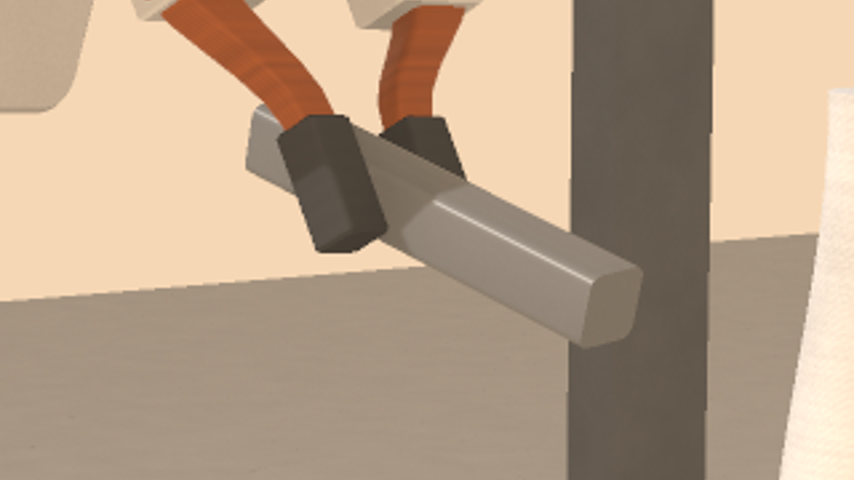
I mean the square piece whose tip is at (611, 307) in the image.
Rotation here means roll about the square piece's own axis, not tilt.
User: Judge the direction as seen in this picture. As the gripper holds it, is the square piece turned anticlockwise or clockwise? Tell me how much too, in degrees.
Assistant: 8° anticlockwise
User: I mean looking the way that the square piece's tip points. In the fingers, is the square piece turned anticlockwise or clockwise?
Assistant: clockwise
